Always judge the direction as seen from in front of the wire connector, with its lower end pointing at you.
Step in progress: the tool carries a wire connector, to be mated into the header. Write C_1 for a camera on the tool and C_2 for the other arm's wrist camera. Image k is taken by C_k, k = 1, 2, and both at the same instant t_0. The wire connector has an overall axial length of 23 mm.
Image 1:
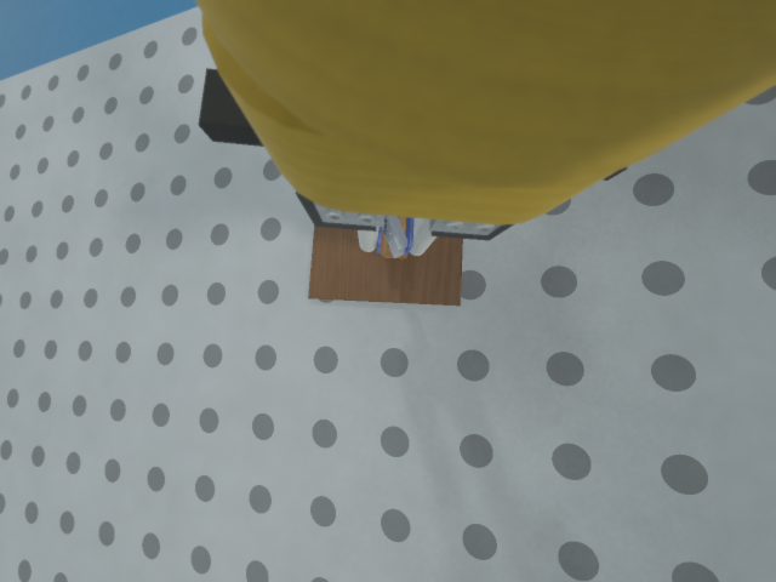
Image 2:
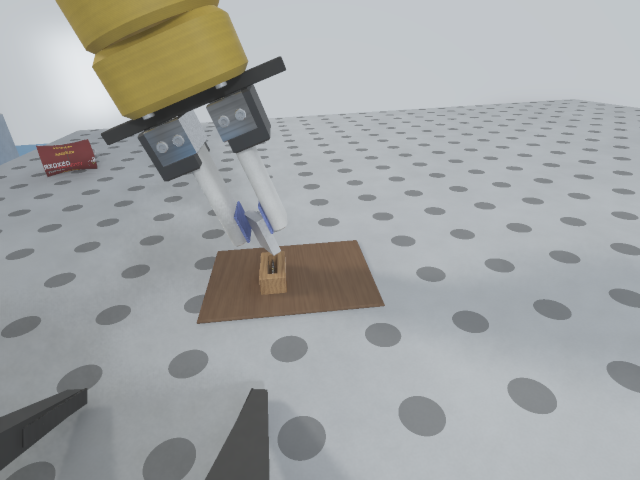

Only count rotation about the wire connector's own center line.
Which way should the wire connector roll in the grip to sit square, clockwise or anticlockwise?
Anticlockwise
